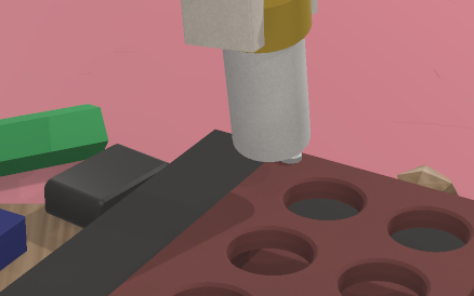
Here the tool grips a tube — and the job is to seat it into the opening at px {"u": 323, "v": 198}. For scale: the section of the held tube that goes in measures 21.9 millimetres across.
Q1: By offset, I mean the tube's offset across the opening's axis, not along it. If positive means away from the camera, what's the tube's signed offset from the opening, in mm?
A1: +7.9 mm
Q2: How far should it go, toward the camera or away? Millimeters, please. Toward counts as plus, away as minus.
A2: +7.9 mm
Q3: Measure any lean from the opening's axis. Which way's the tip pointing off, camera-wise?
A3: Away from the camera.
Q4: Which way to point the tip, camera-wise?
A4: Toward the camera.
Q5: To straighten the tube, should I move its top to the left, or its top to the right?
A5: Top to the right
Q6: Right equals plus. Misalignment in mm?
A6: -15.4 mm
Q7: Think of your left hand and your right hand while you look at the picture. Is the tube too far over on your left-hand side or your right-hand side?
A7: It's too far over on the left-hand side.
